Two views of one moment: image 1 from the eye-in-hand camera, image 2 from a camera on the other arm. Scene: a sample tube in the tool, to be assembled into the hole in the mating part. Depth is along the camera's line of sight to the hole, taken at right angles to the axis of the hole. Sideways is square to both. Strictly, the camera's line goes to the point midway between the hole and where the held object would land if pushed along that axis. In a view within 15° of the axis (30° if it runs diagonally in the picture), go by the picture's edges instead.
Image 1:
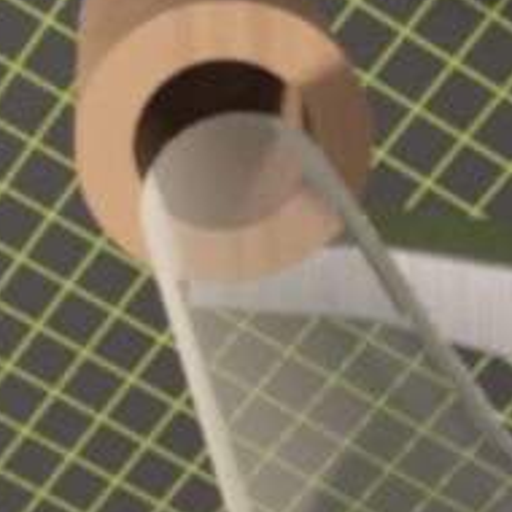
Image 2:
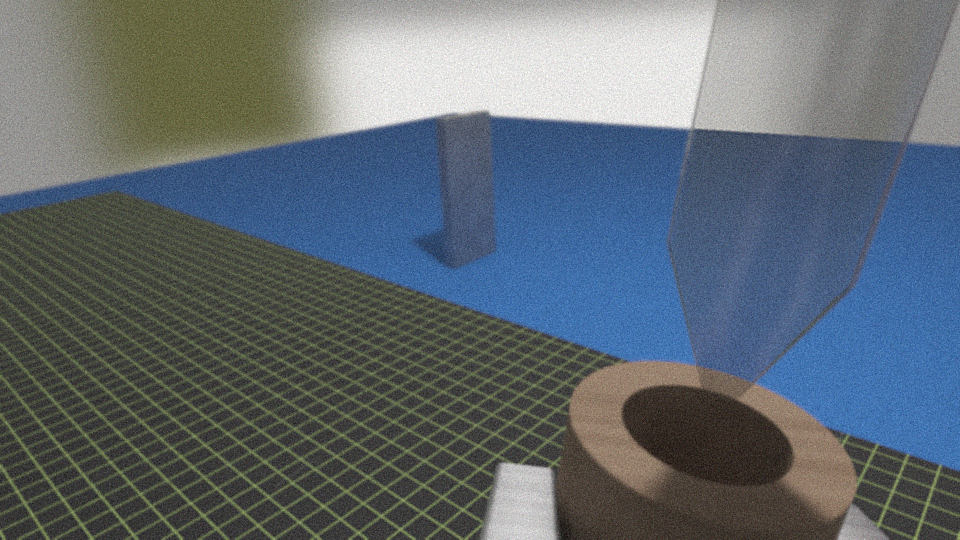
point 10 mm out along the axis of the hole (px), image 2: x=724, y=355

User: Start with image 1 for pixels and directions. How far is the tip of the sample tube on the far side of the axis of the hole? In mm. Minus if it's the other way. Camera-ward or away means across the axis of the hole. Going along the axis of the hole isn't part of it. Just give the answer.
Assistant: -1.4
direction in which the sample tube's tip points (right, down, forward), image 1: [-0.03, -0.28, 0.96]

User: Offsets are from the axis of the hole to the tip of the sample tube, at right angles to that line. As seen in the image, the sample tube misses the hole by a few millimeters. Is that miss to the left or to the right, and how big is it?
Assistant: To the left, 1.2 mm

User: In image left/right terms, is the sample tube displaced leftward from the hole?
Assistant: Yes
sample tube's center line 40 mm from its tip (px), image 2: x=823, y=22

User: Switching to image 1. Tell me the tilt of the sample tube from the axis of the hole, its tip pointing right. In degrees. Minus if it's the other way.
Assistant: -4

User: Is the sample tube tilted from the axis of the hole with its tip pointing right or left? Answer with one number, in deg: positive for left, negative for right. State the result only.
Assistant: +4
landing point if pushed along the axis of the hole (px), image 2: x=711, y=423
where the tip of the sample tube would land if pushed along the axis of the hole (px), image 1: x=209, y=136

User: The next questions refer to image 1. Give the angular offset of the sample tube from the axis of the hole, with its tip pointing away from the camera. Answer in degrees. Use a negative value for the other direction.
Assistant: -2

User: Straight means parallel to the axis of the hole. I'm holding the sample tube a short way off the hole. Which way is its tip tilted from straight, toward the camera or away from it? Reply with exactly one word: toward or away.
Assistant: toward
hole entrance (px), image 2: x=704, y=429
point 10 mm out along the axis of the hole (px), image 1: x=230, y=175
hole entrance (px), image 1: x=223, y=145
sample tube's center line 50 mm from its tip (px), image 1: x=310, y=358
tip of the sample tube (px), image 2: x=721, y=386
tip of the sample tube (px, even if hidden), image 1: x=212, y=150
